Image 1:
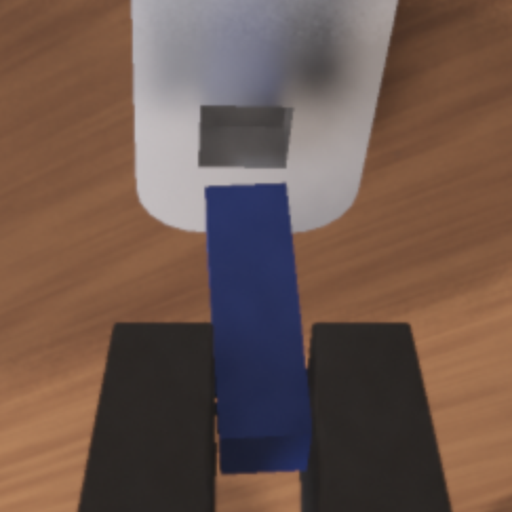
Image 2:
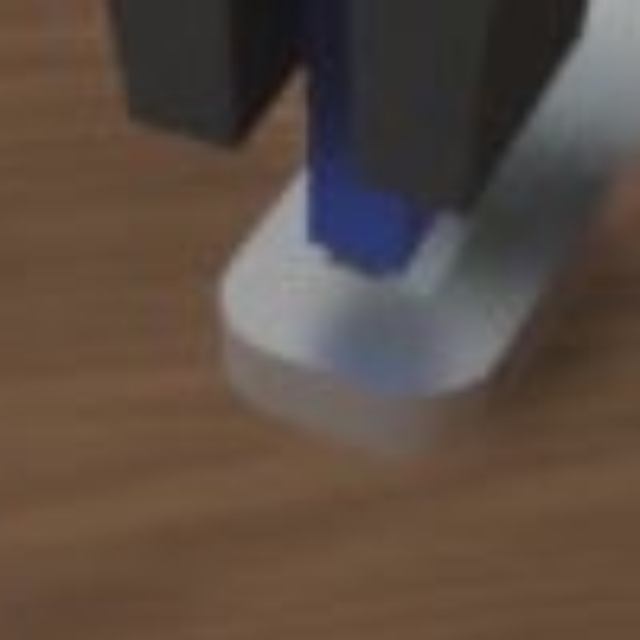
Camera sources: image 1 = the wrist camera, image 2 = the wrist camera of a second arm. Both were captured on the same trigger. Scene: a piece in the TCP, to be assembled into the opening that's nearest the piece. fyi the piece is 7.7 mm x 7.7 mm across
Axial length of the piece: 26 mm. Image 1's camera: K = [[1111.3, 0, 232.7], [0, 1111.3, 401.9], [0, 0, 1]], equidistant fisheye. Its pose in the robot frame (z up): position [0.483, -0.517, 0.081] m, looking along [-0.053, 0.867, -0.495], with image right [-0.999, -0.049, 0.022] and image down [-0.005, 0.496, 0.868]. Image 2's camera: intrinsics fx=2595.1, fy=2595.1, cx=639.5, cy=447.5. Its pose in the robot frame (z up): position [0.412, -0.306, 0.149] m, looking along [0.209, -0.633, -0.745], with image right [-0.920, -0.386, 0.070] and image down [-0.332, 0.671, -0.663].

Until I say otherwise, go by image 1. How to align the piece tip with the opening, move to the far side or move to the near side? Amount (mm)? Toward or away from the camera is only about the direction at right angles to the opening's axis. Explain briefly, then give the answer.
Image 1: leading end at (245, 208), opening at (244, 137)
Image 2: leading end at (376, 224), opening at (399, 243)
Let g be the gap along the axis, d the offset away from image 1's camera, and s the offset to the right in image 1
s ≈ -0.2 mm
In image 1 it looks 6.9 mm out along the axis: 0.73 g + 0.69 d = 6.9
In image 2 it looks 1.4 mm out along the axis: 0.72 g - 0.65 d - 0.26 s = 1.4
Solving: g = 5.6 mm, d = 4.1 mm
=> Near side, 4.1 mm

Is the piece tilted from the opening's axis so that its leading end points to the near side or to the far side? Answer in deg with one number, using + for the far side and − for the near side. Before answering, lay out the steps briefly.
If it were straight, the piece would be seen about 50° from end-on
It's seen about 54° from end-on
Its back end leans 54 - 50 = 4° to the far side, so its leading end points to the near side
=> -4

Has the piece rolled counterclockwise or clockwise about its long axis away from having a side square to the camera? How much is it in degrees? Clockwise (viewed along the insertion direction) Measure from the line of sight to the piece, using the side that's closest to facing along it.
Clockwise, 3°

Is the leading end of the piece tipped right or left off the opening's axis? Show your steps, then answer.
Leading end at (245, 208)
20 mm back along its center line: (259, 392)
If it were straight, that would be at (251, 386)
The difference has a component of 8.1 px right
At about 11.47 px/mm, that's 8.1 / 11.47 = 0.7 mm
Its back end leans asin(0.7 / 20) = 2° that way, so its leading end points left
=> Left
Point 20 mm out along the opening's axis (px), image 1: (251, 307)
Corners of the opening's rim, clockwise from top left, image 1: (200, 105), (293, 107), (285, 168), (197, 167)
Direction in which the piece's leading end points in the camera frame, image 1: [-0.06, -0.89, 0.45]
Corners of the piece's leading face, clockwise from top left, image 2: (350, 175), (443, 206), (403, 275), (308, 243)
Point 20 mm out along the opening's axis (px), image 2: (399, 44)
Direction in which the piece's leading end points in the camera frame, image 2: [-0.09, 0.61, 0.79]
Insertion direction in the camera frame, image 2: [-0.07, 0.66, 0.75]
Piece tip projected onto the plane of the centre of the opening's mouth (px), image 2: (377, 277)
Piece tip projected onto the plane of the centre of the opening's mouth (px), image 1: (243, 165)

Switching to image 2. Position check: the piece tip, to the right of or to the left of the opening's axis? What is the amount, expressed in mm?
Left, 1.7 mm

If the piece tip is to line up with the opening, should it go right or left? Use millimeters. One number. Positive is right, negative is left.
+1.7
